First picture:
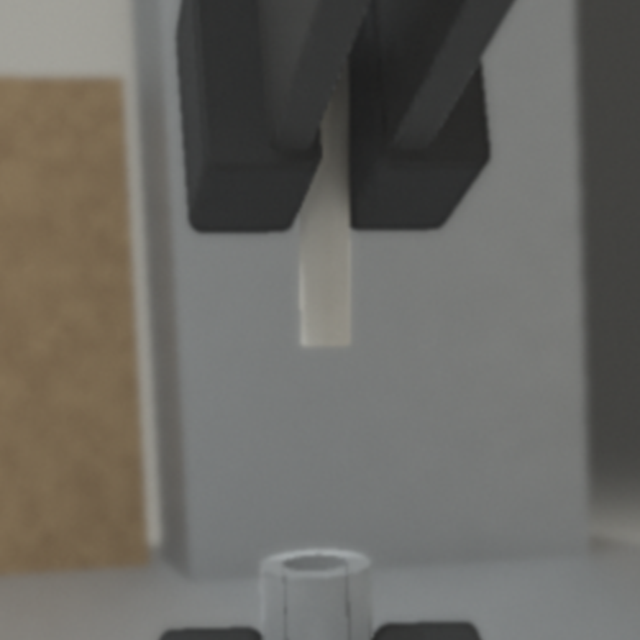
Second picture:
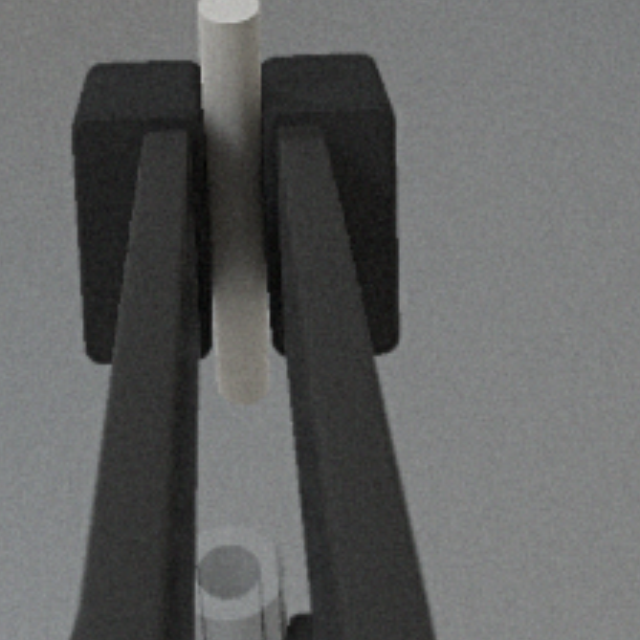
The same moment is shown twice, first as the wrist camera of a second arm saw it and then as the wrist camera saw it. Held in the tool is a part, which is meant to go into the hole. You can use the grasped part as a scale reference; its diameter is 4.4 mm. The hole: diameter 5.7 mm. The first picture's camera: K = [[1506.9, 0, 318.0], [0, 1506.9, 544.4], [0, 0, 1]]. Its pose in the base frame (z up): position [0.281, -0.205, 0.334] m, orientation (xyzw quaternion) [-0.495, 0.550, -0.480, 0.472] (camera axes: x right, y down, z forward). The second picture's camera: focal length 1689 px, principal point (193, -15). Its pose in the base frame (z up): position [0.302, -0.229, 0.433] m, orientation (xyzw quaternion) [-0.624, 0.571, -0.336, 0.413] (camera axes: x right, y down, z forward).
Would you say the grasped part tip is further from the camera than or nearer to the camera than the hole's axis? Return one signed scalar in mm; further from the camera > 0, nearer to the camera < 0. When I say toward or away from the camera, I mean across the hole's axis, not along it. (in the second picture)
4.6

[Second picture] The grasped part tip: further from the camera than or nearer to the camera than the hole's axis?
further

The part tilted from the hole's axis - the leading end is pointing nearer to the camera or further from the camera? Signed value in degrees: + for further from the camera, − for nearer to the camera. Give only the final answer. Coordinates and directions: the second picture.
-0.1

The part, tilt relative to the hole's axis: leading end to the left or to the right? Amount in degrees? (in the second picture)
1.4 deg left

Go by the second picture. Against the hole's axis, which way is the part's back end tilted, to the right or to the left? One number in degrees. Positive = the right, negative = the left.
1.4
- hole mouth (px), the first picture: (315, 562)
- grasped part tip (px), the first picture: (325, 344)
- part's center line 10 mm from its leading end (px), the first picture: (324, 229)
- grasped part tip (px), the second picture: (243, 384)
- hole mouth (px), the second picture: (228, 571)
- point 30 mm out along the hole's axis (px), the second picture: (206, 332)
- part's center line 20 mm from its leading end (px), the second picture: (236, 207)
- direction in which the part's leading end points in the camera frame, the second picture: [0.04, 0.83, 0.56]
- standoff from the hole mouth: 18.7 mm
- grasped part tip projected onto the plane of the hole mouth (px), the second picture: (254, 526)
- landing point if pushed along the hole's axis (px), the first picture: (332, 548)
